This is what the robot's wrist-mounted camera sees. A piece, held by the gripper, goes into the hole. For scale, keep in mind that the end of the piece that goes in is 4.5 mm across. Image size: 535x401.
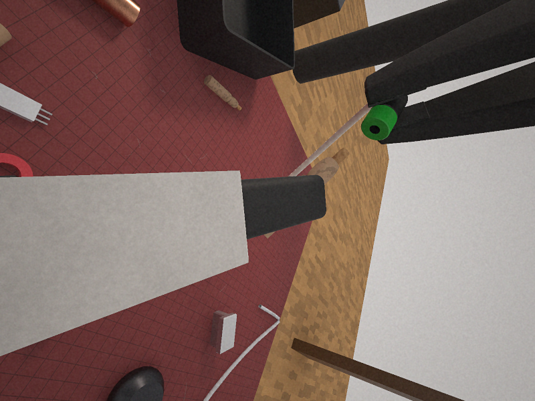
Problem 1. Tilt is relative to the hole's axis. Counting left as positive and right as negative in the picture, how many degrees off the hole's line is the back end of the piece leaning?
14.7°

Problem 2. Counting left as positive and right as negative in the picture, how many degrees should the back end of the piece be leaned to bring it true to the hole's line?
-14.7°

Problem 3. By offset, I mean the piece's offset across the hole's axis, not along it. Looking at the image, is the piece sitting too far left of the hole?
Yes

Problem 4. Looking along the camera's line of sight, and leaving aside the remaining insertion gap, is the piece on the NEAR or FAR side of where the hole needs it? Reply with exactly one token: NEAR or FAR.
FAR

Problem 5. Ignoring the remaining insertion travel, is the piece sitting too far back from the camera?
Yes.

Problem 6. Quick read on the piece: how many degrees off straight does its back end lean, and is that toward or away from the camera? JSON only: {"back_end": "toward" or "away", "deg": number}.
{"back_end": "away", "deg": 16.1}
